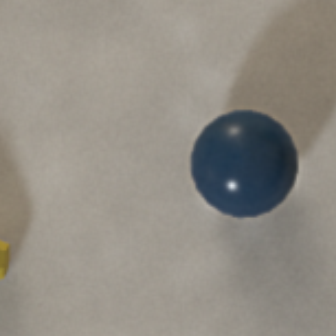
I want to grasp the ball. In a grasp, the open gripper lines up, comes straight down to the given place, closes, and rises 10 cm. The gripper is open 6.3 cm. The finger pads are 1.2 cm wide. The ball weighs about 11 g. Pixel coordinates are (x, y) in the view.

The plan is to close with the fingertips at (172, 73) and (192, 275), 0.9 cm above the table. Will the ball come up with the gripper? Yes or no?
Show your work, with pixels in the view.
Way in: clear.
The fingers overlap it by 1.7 cm from their tips.
They meet a corner or a slope.
That's too steep for friction to hold.
Answer: No
